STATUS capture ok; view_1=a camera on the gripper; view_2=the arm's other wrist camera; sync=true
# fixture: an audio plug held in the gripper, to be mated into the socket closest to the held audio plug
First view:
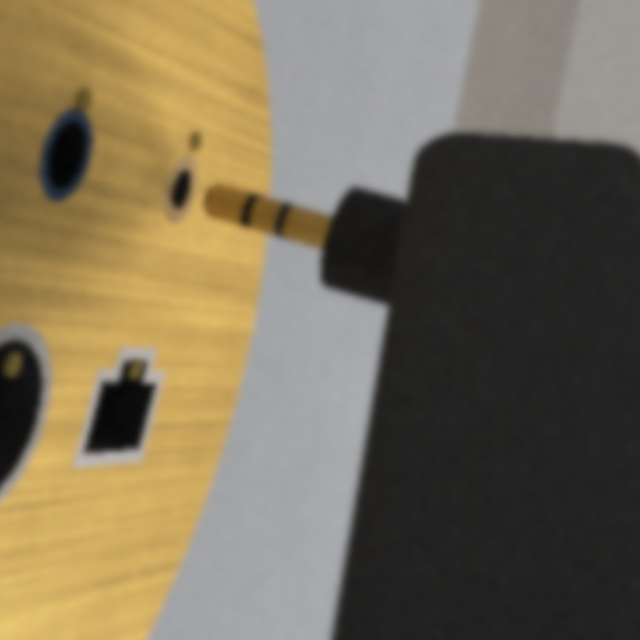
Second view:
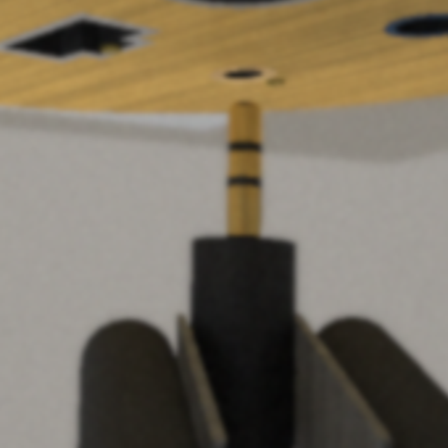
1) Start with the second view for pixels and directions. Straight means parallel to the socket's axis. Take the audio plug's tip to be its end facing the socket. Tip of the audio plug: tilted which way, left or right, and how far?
4° to the right
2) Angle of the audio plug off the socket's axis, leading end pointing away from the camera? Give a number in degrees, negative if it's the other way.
+1
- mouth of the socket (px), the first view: [181, 189]
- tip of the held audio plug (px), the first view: [209, 198]
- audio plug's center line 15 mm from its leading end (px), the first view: [351, 239]
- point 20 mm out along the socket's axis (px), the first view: [370, 233]
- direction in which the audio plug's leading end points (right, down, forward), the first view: [-0.96, -0.27, 0.12]
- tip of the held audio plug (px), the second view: [245, 103]
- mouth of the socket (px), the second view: [243, 74]
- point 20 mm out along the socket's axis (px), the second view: [253, 270]
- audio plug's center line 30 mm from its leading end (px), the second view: [241, 410]
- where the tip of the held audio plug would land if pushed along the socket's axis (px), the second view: [244, 73]
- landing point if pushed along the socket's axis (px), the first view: [178, 191]
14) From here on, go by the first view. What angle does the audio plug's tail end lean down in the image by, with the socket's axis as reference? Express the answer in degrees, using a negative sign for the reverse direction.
+3
